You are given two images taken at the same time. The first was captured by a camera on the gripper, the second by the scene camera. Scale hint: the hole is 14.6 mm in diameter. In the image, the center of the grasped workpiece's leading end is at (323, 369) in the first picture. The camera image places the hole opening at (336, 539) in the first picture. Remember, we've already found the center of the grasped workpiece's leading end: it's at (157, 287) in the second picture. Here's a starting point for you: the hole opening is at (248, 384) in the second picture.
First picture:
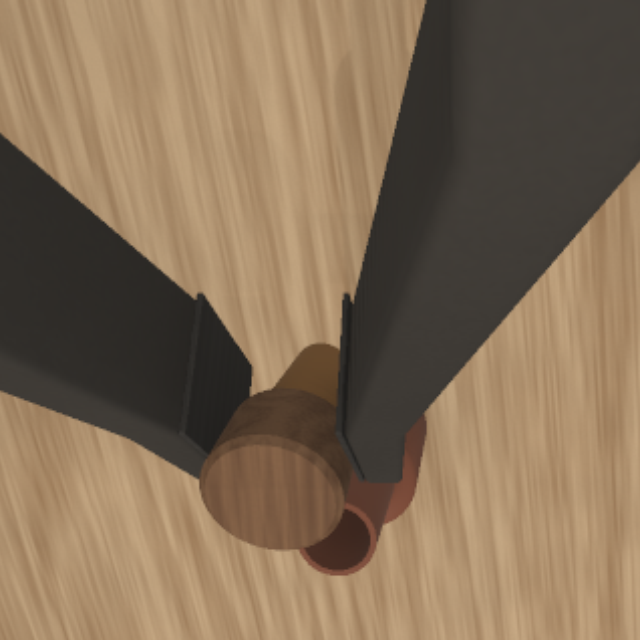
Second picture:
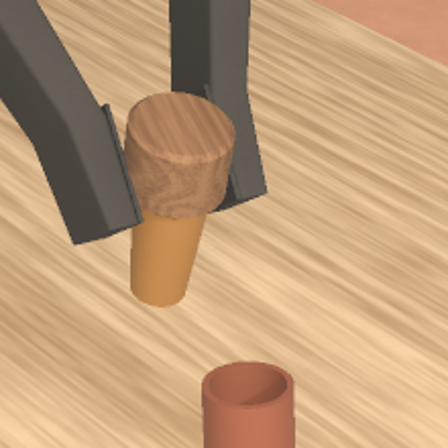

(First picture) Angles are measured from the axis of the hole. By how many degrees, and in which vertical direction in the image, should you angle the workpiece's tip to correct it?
18.5° down
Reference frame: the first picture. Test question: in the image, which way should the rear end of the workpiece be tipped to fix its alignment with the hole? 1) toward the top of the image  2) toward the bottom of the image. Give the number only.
1
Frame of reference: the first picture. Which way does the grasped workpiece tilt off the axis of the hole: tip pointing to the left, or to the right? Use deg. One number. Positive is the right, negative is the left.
-0.1
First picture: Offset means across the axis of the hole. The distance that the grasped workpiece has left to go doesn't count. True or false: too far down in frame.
False
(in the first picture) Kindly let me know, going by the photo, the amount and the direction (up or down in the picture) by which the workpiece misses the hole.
Up, 36 mm
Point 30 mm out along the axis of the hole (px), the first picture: (304, 605)
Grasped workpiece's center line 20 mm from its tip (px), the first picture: (303, 420)
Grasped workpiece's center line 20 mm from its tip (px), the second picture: (168, 213)
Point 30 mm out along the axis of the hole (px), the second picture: (244, 240)
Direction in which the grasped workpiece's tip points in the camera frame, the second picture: [-0.27, 0.64, 0.72]
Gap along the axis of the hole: 4 mm
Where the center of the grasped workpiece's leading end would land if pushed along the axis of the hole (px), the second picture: (158, 303)
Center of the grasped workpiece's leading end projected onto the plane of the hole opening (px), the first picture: (327, 368)
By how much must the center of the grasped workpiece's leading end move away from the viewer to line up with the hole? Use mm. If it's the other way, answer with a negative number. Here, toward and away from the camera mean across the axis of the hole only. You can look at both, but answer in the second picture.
-32
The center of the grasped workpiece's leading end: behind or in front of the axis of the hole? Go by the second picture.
Behind
